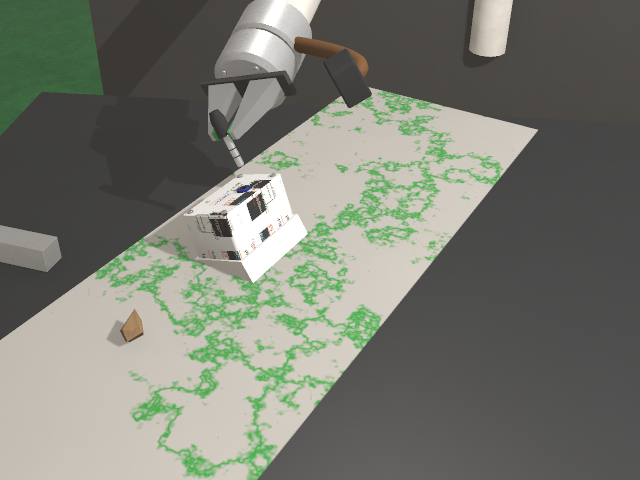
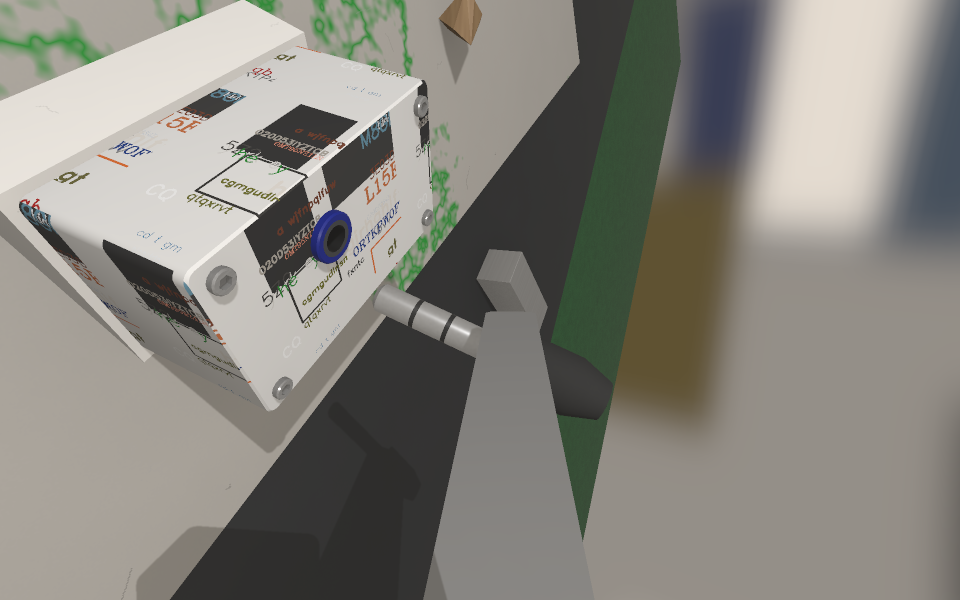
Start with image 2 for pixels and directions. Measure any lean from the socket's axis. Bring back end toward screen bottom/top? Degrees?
Toward screen top, 3.1°

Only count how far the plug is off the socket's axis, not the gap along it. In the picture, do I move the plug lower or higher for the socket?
Move it higher in the picture.

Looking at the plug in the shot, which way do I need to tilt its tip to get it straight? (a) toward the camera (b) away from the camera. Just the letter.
b

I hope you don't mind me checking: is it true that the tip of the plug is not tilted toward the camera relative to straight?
No

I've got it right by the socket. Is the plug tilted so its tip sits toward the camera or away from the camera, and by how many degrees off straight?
Tip toward the camera, 9.1°

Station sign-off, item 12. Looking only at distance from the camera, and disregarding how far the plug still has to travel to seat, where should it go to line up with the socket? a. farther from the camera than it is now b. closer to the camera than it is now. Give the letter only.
a
